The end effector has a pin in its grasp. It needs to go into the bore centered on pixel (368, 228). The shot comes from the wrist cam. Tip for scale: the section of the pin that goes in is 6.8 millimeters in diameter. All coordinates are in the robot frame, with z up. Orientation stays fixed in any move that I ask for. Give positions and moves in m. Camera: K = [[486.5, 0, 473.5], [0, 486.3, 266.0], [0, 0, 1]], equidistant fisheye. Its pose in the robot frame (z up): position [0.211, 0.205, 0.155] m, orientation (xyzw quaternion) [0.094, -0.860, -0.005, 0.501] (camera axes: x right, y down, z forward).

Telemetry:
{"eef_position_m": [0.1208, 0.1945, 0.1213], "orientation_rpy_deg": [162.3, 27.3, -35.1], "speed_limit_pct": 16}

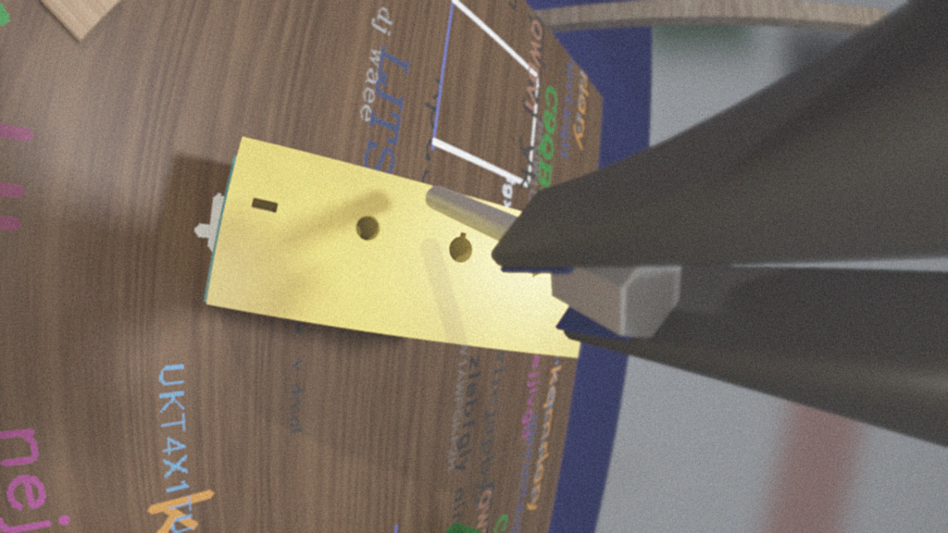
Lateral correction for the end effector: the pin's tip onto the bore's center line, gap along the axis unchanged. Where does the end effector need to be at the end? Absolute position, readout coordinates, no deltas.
[0.1321, 0.2053, 0.1142]

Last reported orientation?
[162.3, 27.3, -35.1]
